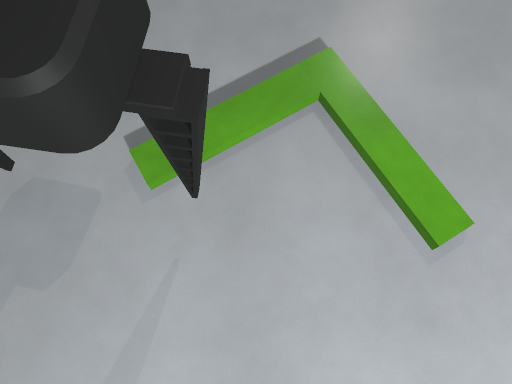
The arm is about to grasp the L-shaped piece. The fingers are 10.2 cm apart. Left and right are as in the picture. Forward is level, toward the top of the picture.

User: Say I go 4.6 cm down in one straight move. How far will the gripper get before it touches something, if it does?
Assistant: About 3.5 cm
